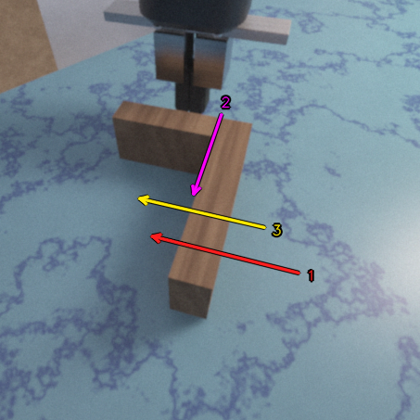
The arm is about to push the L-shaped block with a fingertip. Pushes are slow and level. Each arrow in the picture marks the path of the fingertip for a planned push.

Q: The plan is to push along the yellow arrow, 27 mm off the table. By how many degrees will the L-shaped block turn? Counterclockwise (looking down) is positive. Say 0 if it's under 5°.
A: -47
